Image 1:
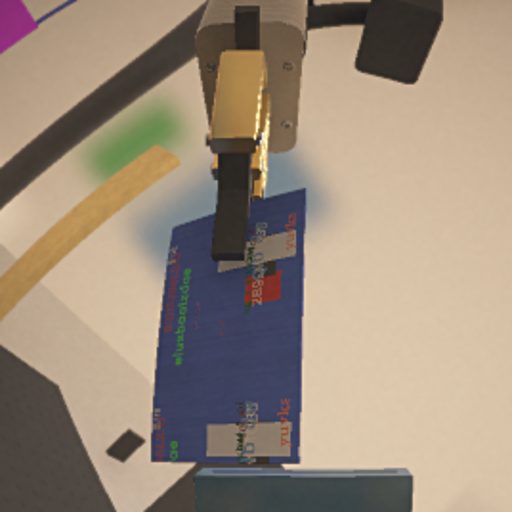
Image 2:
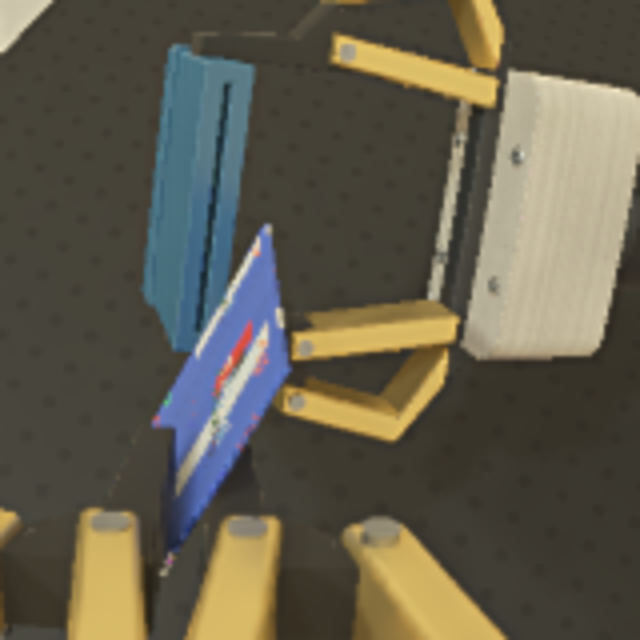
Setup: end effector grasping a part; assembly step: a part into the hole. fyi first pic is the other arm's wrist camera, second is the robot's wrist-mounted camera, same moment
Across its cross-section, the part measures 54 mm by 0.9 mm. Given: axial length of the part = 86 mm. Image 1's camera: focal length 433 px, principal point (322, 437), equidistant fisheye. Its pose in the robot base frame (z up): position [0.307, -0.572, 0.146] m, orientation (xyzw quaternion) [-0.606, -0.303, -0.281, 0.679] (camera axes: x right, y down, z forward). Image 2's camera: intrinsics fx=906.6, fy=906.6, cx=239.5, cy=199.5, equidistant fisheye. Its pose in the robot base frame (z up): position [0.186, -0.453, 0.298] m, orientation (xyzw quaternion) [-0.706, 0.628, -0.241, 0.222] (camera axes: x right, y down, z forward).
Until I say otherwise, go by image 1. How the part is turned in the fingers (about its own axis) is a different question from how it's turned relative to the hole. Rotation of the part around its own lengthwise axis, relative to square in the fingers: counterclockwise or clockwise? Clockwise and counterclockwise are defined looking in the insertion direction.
Clockwise

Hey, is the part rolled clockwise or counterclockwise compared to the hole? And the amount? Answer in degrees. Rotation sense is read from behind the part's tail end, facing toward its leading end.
22° clockwise

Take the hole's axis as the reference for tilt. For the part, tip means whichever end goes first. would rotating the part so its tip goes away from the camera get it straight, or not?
yes

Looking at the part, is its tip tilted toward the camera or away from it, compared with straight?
toward

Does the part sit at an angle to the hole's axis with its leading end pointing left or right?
Left
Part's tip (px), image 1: (216, 463)
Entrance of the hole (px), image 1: (303, 472)
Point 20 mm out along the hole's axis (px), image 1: (302, 403)
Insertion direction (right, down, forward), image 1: [0.00, 0.99, 0.15]
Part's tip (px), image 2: (206, 331)
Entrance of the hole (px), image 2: (213, 212)
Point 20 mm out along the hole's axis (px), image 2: (233, 236)
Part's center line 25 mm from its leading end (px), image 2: (201, 372)
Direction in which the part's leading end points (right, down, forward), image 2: [0.00, -0.18, 0.98]
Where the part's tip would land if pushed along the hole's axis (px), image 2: (204, 326)
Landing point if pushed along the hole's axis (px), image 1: (217, 472)

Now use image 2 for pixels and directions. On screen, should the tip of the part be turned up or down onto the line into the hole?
up

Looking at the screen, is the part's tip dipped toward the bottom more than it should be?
Yes

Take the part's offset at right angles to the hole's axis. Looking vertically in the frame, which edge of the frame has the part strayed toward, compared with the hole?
The bottom edge
